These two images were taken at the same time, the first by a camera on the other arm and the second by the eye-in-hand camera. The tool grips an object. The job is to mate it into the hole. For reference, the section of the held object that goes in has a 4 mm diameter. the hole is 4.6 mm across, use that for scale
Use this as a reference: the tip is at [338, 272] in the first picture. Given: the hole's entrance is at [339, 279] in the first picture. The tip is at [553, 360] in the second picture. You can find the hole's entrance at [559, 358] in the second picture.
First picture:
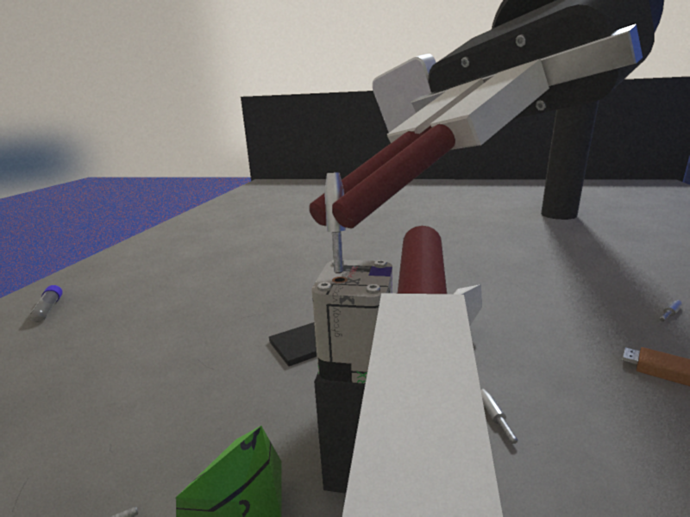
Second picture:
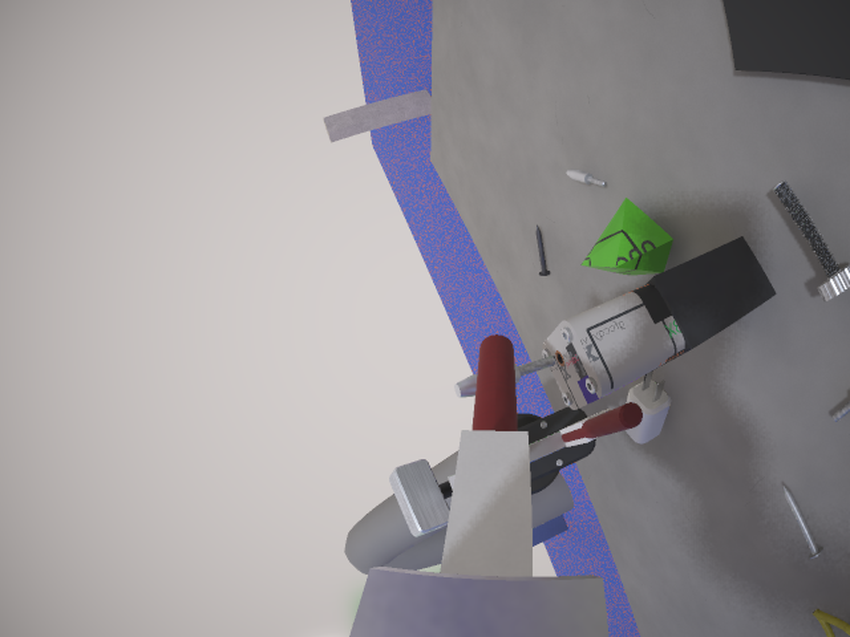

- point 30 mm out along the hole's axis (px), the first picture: [336, 211]
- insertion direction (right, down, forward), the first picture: [0.04, 0.92, 0.38]
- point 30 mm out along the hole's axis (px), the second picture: [491, 387]
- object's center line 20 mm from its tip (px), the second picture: [510, 374]
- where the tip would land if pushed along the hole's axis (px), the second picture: [559, 357]
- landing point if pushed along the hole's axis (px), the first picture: [339, 279]
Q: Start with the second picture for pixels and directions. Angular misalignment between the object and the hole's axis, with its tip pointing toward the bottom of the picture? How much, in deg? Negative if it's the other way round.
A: 4
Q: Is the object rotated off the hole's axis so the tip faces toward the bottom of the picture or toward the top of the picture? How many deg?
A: down, 4°
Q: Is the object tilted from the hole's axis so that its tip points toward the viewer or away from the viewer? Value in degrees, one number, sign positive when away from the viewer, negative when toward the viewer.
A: 11
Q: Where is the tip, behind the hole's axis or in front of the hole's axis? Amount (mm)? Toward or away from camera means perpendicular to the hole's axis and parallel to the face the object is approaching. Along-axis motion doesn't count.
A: in front, 0.3 mm
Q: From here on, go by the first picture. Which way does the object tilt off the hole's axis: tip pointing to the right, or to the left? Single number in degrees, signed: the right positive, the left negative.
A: 0
